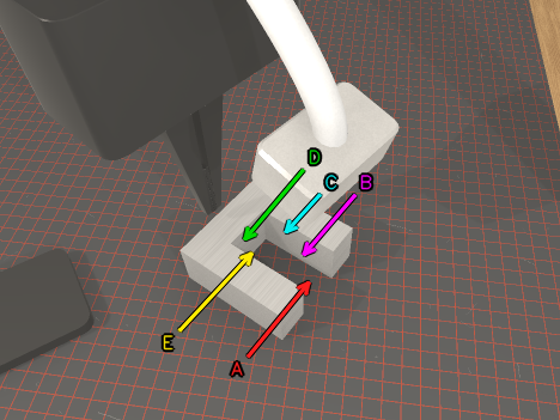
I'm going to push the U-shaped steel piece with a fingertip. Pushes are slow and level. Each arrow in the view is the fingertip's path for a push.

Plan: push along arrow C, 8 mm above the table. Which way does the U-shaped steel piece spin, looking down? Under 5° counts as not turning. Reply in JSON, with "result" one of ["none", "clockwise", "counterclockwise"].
{"result": "none"}
